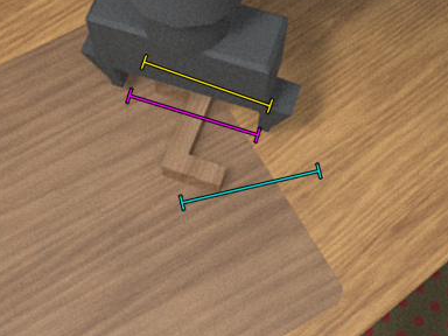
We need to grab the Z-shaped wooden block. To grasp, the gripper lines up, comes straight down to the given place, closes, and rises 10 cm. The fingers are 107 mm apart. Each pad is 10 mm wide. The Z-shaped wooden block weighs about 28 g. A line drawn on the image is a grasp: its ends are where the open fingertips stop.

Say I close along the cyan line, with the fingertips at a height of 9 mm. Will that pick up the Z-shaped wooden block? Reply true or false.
false
